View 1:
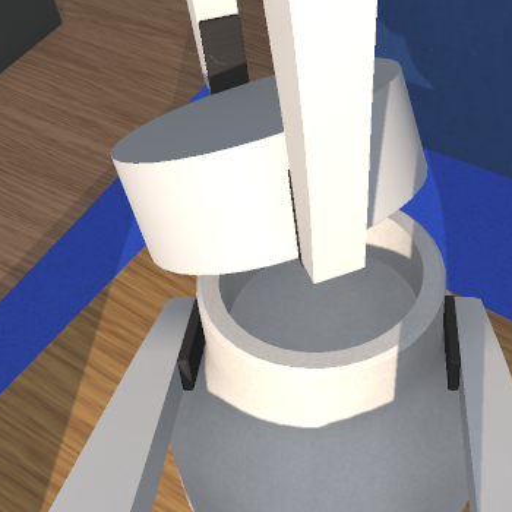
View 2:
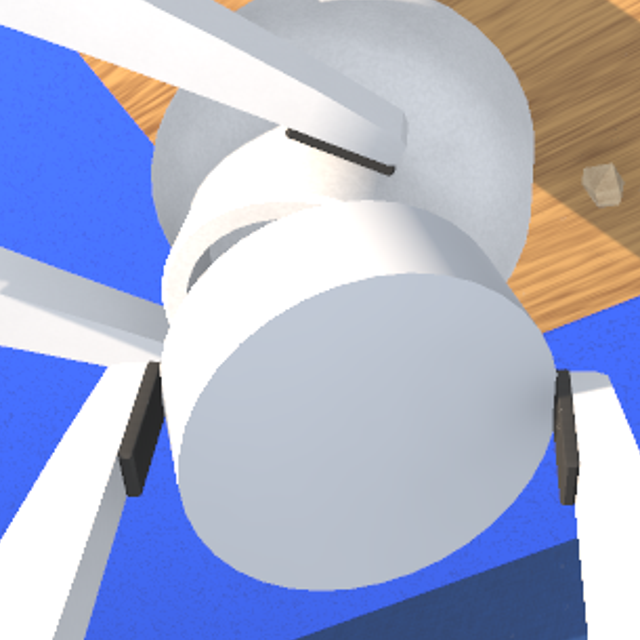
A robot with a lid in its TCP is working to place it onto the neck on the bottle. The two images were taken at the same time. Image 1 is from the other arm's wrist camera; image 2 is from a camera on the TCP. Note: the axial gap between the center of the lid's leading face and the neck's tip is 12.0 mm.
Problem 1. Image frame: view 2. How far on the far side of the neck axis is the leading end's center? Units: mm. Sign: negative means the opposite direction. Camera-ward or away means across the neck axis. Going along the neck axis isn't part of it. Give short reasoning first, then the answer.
View 2: leading end at (341, 356), neck at (305, 317)
View 1: leading end at (290, 204), neck at (321, 269)
Let g be the gap along the axis, d the offset away from view 2's camera, and s the offset to the right in view 2
s ≈ 7.4 mm
In view 2 it looks 4.5 mm out along the axis: 0.68 g + 0.73 d - 0.02 s = 4.5
In view 1 it looks -5.4 mm across the axis (right is positive): 1.0 d - 0.06 s = -5.4
Solving: g = 12.2 mm, d = -5.0 mm
Answer: -5.0
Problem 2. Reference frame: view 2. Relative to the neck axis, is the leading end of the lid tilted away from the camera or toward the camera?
Away
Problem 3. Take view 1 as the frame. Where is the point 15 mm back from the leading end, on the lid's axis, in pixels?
(267, 134)
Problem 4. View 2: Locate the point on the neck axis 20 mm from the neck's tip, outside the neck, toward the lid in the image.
(280, 402)
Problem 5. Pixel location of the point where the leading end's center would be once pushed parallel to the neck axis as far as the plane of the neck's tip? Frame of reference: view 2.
(353, 307)
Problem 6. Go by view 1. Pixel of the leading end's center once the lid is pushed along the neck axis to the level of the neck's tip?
(294, 247)
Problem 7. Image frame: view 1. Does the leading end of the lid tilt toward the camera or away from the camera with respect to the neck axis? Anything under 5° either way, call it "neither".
Toward
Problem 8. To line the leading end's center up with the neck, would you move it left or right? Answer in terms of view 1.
Right
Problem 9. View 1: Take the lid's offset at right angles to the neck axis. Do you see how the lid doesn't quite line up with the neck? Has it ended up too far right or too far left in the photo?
It's ended up too far left.
